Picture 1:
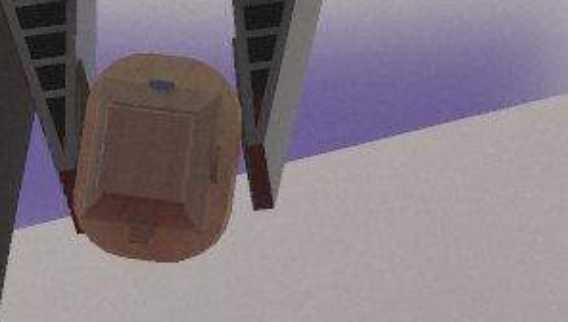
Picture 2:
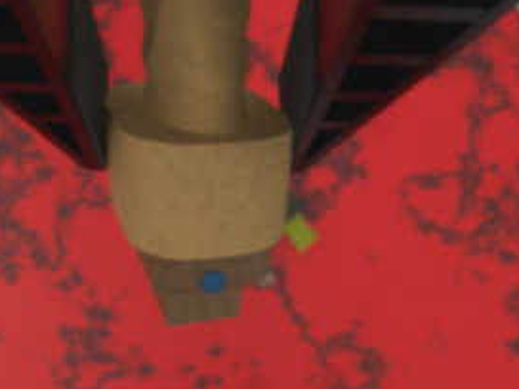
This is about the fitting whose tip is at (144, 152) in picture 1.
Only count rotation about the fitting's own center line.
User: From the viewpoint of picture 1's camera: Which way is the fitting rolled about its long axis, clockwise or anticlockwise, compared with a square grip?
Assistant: clockwise
